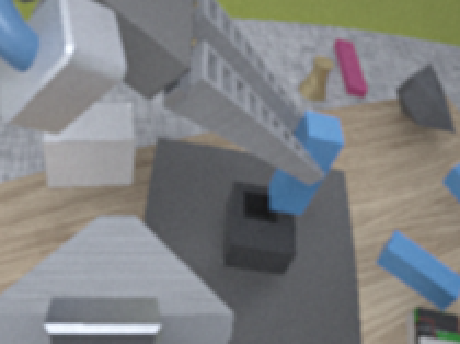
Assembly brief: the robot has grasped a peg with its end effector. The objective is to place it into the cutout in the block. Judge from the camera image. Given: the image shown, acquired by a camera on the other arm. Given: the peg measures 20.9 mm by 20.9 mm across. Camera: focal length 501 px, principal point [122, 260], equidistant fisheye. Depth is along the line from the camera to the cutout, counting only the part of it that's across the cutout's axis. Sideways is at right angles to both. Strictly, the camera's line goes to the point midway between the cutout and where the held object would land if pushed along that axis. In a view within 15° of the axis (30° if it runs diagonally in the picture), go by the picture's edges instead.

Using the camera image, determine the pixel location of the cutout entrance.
[261, 206]
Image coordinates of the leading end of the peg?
[285, 199]
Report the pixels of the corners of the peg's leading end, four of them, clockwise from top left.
[269, 184], [298, 190], [300, 215], [271, 209]
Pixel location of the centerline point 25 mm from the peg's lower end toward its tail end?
[298, 175]
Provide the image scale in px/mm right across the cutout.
1.5
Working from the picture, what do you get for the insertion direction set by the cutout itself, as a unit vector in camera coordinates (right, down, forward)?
[-0.03, 0.51, 0.86]
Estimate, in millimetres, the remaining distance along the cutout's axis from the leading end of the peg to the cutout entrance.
11.8 mm
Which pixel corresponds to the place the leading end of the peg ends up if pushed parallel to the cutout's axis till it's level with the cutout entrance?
[279, 210]
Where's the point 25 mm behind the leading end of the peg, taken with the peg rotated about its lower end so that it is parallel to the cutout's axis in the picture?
[296, 174]
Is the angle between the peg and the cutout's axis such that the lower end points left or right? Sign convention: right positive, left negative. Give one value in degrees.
-3
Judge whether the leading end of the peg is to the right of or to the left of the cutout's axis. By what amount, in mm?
12.4 mm right
